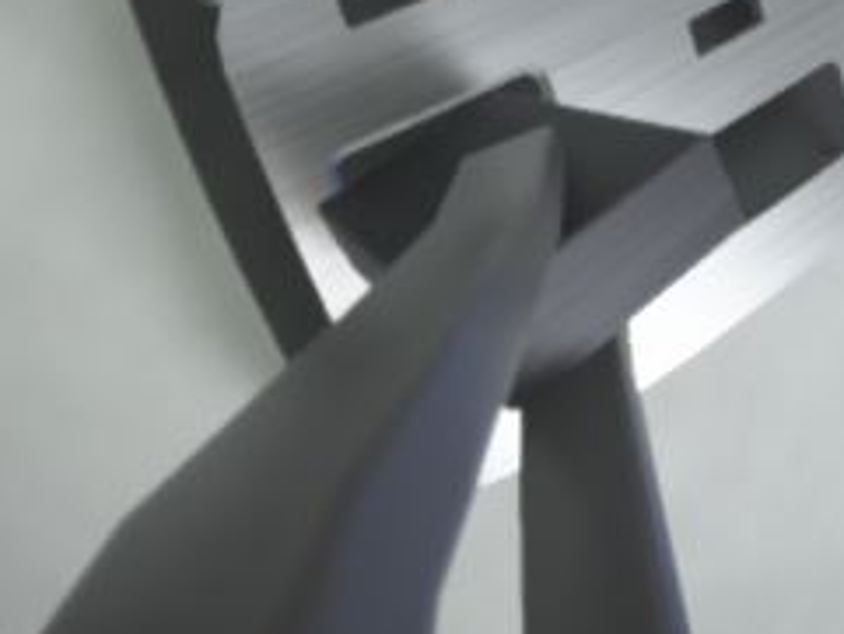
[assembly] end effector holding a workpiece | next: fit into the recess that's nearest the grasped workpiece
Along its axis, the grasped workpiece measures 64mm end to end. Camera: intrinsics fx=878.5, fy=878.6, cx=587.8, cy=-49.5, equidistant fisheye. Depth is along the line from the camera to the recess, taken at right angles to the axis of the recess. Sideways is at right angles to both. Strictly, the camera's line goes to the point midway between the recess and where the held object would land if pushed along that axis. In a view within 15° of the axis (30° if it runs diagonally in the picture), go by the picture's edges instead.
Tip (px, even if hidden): (428, 180)
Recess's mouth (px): (456, 158)
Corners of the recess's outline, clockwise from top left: (334, 162), (537, 69), (566, 153), (372, 251)
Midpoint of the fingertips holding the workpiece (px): (545, 218)
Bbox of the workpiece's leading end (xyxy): [317, 91, 530, 272]
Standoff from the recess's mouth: 3.9 mm
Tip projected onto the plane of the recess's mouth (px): (421, 177)

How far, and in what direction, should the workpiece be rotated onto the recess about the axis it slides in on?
8 degrees clockwise

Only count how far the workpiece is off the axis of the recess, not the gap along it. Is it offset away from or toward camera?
Toward

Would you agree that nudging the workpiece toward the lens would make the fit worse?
Yes
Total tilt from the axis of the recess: 0°
